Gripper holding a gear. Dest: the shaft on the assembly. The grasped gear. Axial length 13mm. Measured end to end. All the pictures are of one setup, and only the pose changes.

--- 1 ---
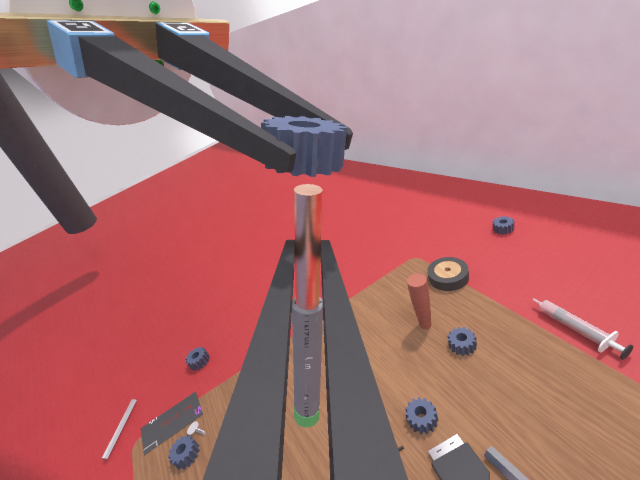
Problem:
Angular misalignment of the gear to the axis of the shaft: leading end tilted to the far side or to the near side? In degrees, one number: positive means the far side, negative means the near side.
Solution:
-2.7

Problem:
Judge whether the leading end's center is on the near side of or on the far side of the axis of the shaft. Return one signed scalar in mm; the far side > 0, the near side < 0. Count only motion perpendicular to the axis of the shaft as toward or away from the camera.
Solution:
0.1

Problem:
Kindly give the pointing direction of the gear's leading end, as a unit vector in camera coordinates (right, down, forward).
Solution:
[-0.07, 0.88, 0.47]

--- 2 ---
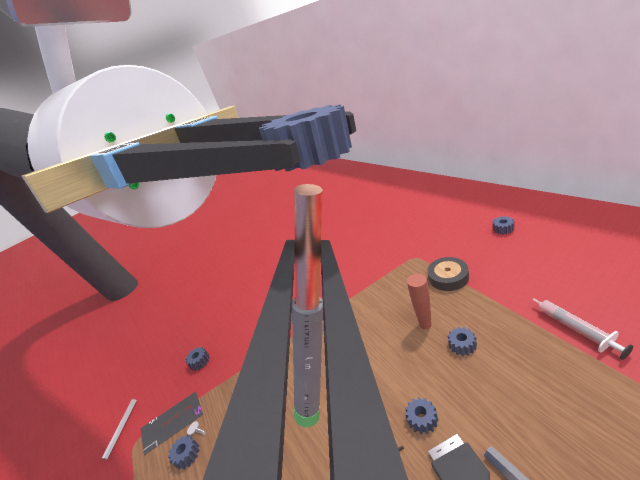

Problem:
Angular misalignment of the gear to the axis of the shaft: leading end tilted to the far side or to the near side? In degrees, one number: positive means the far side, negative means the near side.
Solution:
-4.1

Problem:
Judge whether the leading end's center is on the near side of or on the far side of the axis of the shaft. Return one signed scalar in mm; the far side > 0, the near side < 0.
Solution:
-0.9

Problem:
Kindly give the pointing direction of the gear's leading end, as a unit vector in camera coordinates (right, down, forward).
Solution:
[0.24, 0.86, 0.45]

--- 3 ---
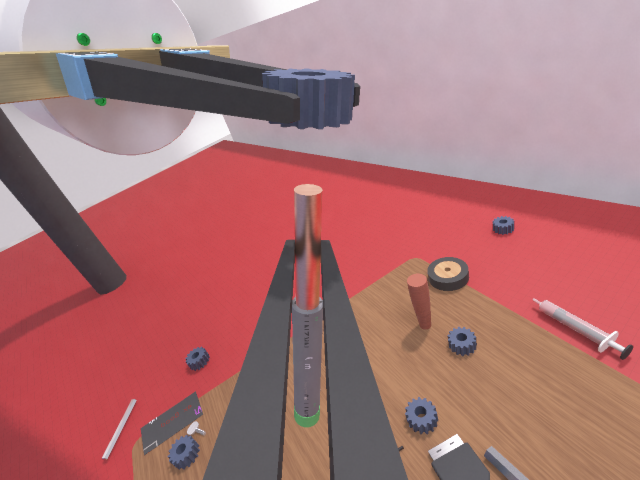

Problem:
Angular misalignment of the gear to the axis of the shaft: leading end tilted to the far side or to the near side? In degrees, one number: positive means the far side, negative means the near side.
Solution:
0.0

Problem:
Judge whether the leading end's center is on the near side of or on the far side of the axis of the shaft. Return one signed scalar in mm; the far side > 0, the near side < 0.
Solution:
0.0

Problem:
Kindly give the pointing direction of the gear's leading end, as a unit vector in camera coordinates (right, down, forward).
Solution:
[-0.02, 0.86, 0.52]

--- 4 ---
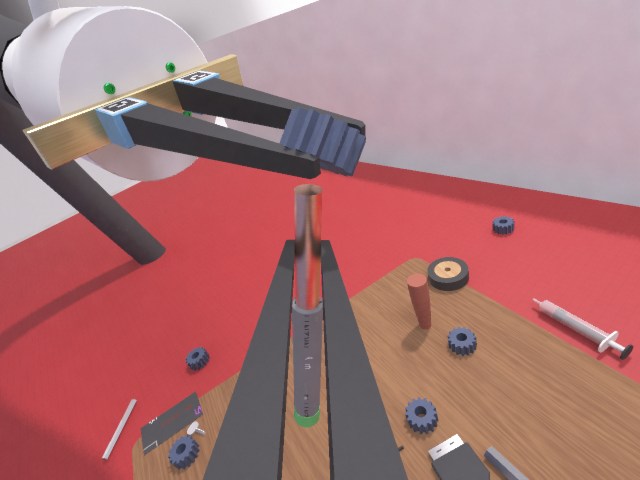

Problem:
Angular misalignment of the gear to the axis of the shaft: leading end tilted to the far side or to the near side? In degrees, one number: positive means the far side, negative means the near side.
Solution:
-26.2

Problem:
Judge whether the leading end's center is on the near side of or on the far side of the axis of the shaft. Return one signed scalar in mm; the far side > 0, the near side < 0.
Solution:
2.9

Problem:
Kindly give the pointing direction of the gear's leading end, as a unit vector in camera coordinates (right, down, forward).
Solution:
[-0.36, 0.93, 0.07]

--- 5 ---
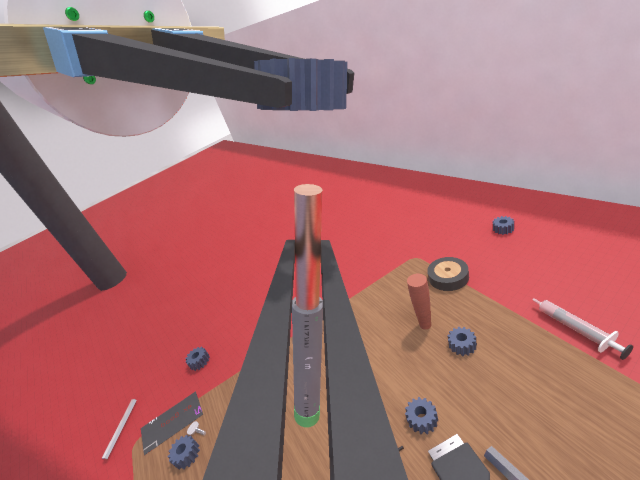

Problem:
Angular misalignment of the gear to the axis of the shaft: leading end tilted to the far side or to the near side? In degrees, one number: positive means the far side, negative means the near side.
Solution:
-8.5

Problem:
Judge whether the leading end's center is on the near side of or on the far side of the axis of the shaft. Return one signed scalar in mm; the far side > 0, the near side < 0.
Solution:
-0.4

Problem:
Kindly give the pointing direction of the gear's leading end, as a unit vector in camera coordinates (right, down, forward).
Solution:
[0.00, 0.92, 0.39]

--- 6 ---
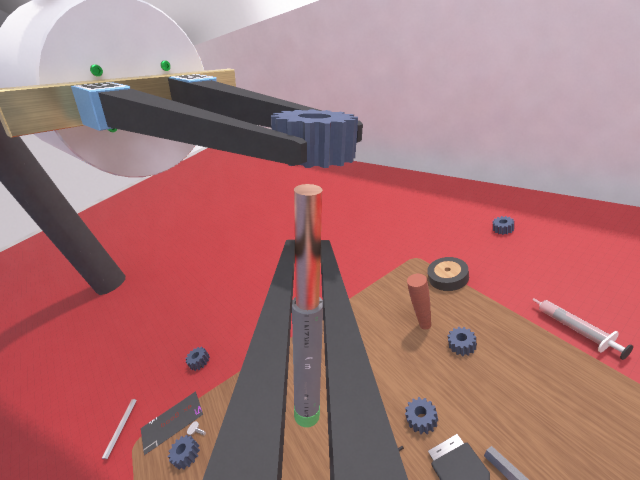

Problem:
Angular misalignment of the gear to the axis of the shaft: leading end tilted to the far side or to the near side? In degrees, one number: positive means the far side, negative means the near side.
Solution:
-3.5

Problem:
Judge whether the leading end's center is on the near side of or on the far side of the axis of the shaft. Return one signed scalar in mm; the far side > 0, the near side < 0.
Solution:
-0.3

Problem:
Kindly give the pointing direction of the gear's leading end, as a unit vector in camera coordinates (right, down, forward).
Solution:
[-0.02, 0.89, 0.46]

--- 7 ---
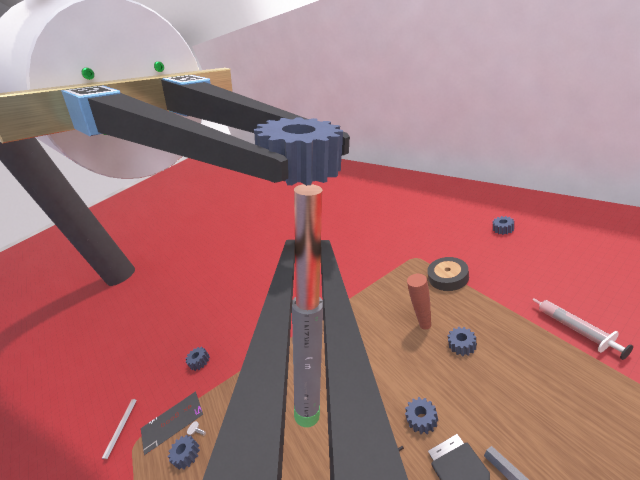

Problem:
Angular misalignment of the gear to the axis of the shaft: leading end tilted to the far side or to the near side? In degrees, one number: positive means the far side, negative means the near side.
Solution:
2.0

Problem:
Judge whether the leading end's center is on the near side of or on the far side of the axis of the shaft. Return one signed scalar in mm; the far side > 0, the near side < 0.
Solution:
-3.4

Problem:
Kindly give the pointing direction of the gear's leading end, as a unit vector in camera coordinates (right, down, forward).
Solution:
[-0.02, 0.84, 0.55]
